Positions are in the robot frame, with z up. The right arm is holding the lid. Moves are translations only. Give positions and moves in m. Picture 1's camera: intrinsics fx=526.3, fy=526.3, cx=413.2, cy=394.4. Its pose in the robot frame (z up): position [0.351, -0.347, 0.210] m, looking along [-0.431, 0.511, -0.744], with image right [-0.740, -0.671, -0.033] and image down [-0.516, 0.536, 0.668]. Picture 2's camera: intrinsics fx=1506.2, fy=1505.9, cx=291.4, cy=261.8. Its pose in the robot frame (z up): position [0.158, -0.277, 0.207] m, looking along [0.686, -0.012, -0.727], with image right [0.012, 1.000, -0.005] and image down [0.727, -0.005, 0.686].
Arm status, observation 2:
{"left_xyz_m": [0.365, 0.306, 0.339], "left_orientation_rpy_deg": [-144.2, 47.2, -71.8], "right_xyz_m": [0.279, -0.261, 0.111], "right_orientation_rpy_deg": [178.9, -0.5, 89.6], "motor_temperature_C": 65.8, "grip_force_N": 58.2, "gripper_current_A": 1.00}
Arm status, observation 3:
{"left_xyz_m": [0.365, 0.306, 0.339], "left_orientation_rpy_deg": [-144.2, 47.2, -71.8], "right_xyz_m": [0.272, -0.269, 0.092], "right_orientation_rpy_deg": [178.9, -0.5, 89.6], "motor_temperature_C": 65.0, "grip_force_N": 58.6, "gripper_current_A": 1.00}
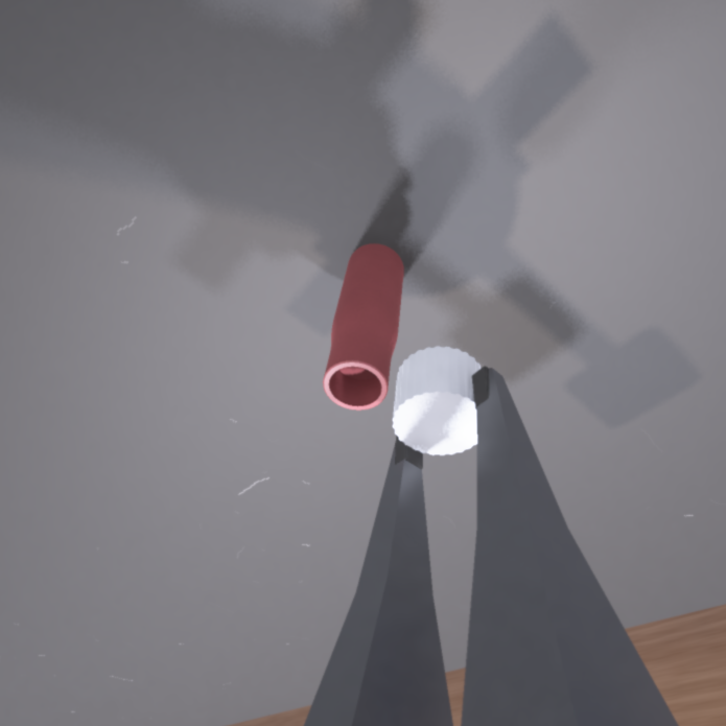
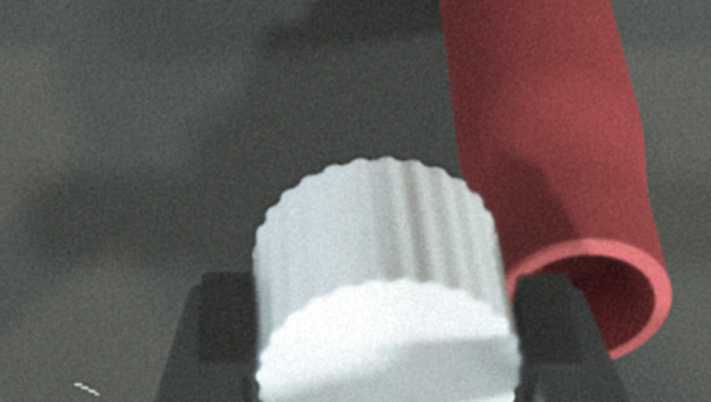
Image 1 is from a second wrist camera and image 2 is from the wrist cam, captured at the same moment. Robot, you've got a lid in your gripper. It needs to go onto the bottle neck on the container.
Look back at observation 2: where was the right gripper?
[0.279, -0.261, 0.111]

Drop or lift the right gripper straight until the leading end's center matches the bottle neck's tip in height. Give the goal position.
[0.272, -0.269, 0.086]

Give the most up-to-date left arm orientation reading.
[-144.2, 47.2, -71.8]

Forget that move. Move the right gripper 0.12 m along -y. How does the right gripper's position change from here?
[0.000, -0.120, 0.000]
